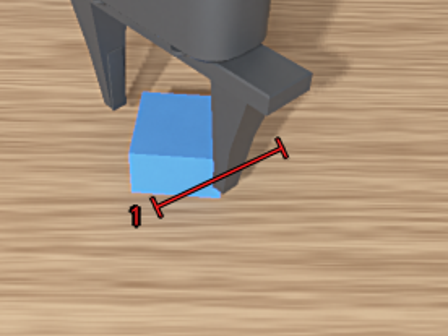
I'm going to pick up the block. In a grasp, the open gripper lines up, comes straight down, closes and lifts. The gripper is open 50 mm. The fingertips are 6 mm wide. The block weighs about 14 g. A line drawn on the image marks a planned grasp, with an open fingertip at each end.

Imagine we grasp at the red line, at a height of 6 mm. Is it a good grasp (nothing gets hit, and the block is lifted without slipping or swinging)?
No
